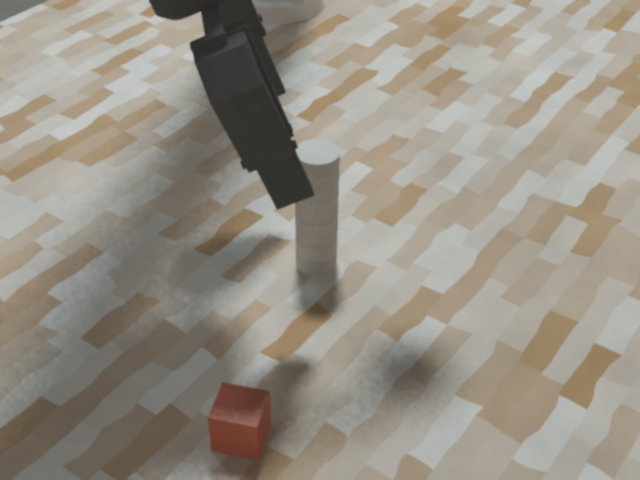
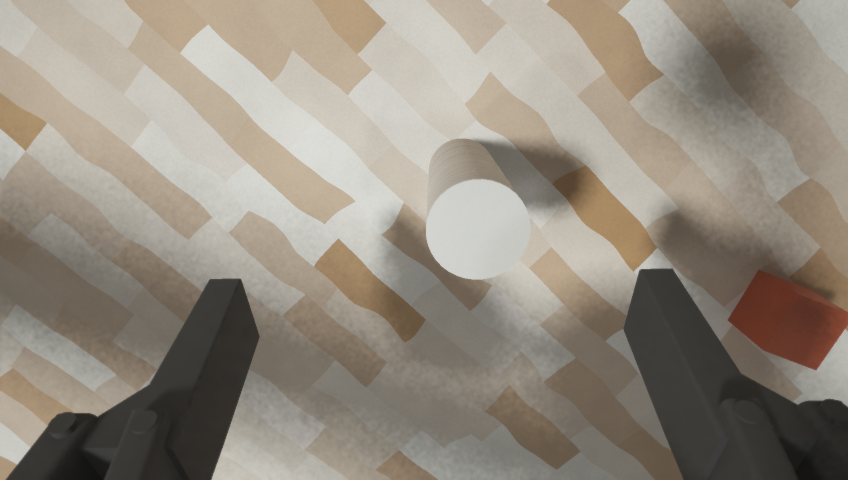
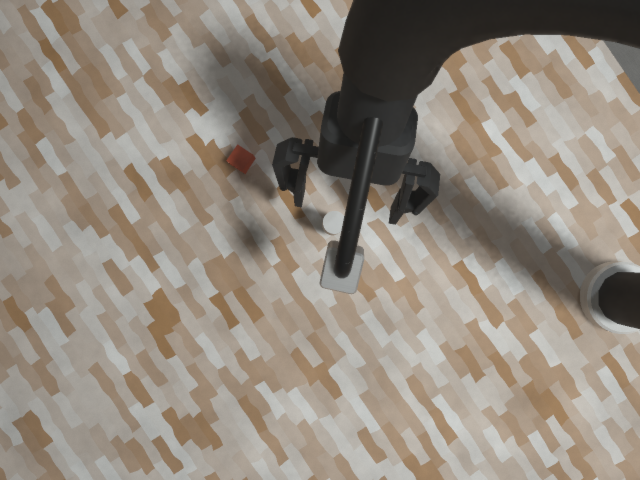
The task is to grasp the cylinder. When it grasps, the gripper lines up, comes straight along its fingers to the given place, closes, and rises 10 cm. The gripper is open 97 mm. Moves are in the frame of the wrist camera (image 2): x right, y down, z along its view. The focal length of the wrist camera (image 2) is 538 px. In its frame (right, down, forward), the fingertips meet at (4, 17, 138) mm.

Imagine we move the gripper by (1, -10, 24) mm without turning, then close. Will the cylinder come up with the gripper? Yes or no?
No
